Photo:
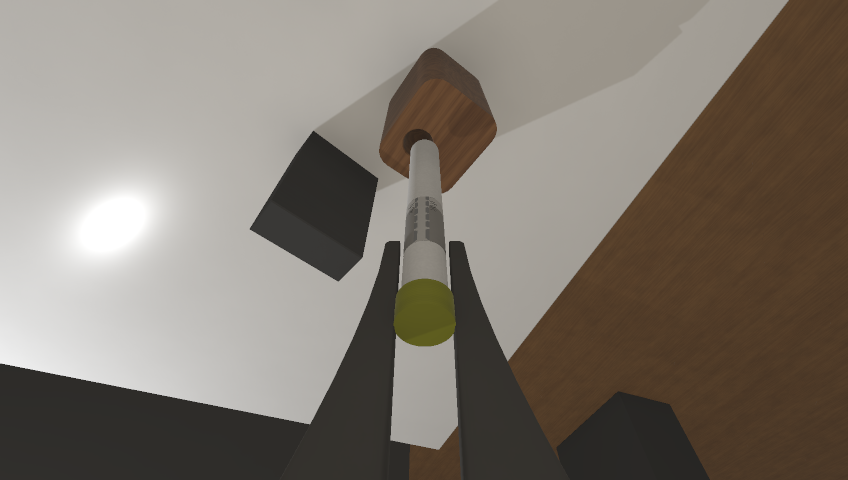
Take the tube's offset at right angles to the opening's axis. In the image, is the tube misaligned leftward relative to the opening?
No

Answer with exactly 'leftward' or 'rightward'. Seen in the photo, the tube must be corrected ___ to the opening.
leftward
